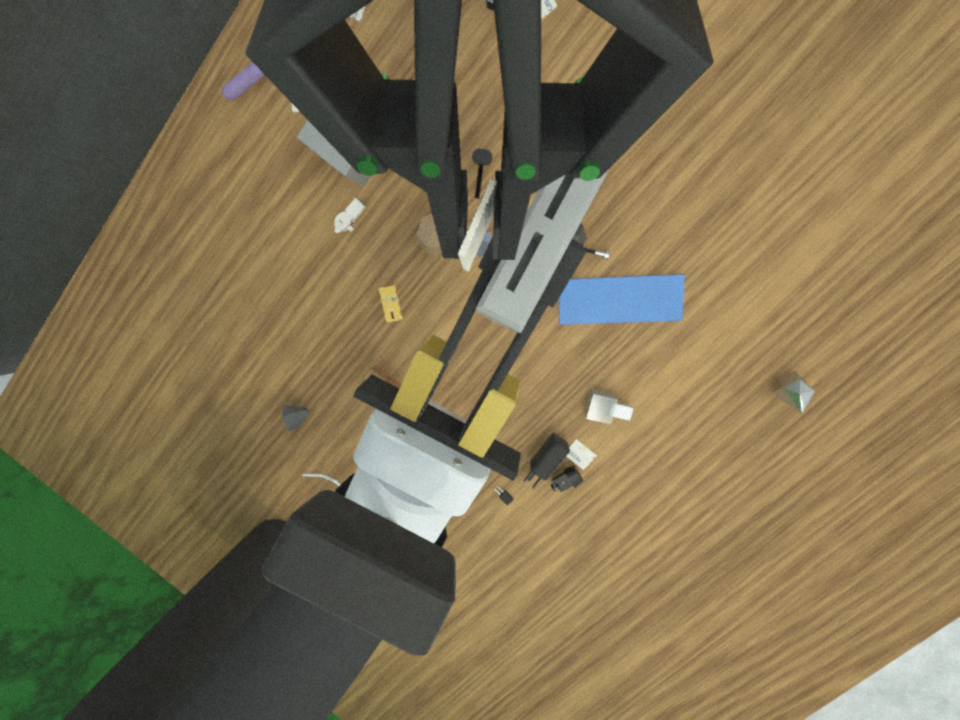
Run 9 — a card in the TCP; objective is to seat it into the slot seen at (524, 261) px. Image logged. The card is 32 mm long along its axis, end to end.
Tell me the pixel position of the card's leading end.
[479, 240]
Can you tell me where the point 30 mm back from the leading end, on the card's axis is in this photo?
[477, 219]
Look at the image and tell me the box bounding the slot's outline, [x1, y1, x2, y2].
[505, 231, 544, 292]
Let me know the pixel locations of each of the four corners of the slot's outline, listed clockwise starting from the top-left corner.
[535, 231], [544, 235], [513, 292], [505, 288]
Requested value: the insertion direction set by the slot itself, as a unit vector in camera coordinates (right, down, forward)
[0.01, -0.07, 1.00]
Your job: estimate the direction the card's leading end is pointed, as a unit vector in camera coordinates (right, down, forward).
[0.01, -0.07, 1.00]
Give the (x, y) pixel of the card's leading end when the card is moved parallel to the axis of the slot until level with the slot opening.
[479, 247]
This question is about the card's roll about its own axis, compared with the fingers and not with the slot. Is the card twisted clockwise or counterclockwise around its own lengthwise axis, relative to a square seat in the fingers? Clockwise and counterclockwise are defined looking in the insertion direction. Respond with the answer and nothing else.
Clockwise
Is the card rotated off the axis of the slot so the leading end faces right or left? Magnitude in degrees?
0°
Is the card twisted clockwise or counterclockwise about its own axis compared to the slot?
Counterclockwise
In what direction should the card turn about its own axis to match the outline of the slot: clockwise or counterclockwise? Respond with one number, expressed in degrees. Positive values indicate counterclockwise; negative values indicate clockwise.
-4
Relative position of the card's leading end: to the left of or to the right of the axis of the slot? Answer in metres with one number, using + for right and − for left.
-0.0183
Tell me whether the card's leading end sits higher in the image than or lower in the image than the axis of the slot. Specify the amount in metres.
Higher, 0.0059 m
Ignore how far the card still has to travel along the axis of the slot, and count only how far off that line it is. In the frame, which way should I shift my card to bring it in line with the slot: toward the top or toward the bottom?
bottom
